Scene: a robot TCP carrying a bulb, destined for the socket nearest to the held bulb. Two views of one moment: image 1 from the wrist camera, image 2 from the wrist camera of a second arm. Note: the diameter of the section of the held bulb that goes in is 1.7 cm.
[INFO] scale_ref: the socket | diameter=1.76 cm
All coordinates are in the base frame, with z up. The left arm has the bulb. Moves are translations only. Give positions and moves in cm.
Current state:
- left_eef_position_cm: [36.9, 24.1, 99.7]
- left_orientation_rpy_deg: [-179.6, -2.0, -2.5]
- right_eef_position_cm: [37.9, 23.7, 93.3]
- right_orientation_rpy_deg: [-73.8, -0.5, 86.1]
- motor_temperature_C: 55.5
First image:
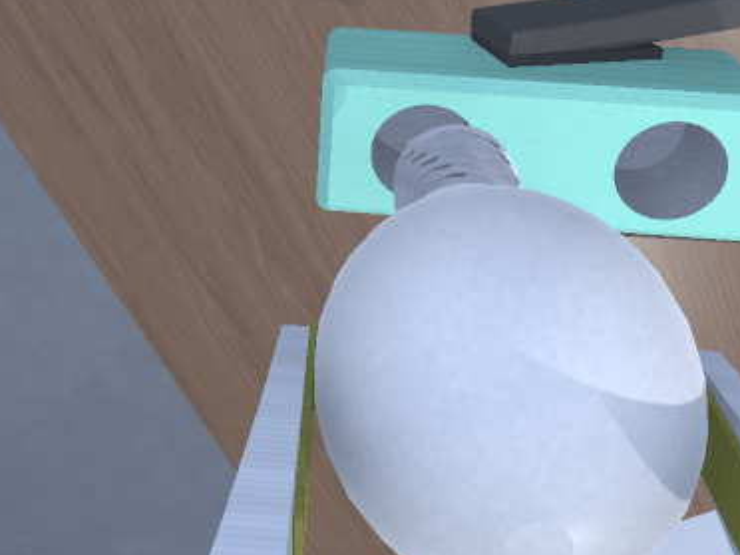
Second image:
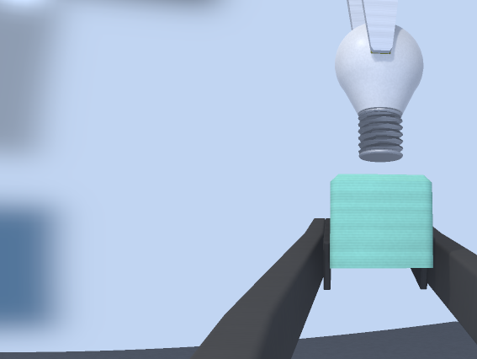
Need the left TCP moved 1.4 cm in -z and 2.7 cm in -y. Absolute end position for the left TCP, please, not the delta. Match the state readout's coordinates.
[36.9, 21.4, 98.3]
